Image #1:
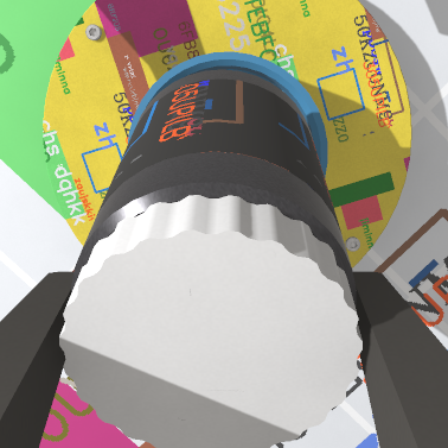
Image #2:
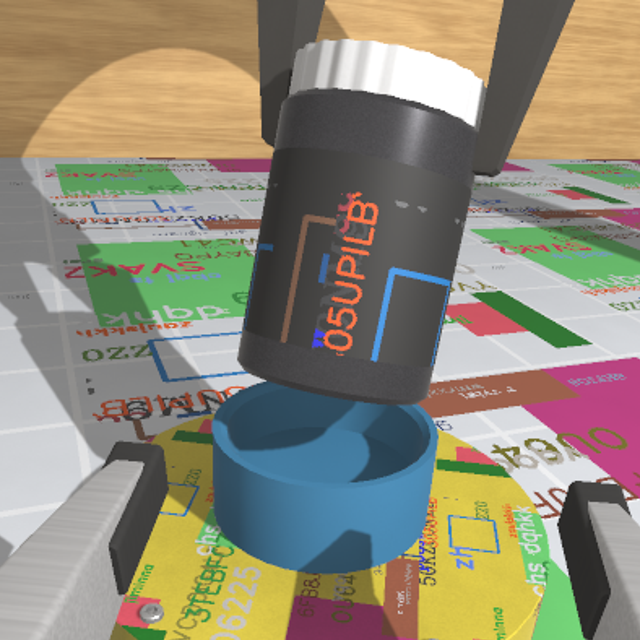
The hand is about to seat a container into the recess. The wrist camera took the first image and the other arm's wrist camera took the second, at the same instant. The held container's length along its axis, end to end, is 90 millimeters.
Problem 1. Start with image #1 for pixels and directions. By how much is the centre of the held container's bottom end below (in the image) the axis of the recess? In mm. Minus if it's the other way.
-0.7
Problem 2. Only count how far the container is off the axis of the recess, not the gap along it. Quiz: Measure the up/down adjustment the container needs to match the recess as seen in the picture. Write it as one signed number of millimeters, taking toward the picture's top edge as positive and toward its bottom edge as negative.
-0.7 mm
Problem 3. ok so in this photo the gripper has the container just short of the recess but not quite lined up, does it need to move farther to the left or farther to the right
farther to the right
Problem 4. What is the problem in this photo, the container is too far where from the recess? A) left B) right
A
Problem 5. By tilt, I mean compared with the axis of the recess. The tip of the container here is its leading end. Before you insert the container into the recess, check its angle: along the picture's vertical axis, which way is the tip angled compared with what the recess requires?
Up
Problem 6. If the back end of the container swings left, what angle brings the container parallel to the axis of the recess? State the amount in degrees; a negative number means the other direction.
0
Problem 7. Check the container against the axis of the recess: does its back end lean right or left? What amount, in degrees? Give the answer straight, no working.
0°
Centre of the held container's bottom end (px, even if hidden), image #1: [223, 157]
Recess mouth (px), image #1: [227, 155]
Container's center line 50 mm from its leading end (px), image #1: [218, 240]
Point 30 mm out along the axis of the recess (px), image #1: [225, 163]
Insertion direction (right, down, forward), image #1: [0.00, -0.17, 0.99]
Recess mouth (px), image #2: [325, 424]
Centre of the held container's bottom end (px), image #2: [331, 382]
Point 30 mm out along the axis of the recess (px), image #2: [331, 336]
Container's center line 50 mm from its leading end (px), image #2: [363, 218]
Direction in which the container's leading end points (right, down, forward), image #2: [-0.19, 0.97, 0.15]
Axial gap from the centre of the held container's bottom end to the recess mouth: 15.2 mm
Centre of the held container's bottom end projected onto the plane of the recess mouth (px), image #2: [328, 426]
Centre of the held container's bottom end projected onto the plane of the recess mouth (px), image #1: [224, 153]
